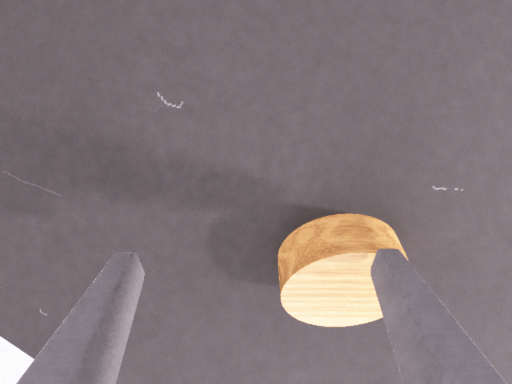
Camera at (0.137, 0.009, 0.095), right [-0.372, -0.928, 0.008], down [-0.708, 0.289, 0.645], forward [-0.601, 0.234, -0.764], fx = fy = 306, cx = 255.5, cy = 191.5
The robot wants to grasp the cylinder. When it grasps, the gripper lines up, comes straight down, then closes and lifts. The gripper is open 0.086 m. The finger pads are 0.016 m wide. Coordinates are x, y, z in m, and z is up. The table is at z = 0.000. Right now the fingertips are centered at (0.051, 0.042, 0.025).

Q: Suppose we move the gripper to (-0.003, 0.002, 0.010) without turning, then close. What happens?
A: A finger hits the cylinder on the way in.

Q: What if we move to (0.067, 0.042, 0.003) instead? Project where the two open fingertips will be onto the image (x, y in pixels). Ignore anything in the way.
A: (131, 192) and (350, 189)

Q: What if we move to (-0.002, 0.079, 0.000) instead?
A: (155, 295) and (308, 293)

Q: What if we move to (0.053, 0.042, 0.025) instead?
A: (137, 259) and (372, 256)

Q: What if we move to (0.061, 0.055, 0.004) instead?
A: (114, 214) and (323, 211)

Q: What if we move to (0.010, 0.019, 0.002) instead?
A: (243, 261) and (419, 259)
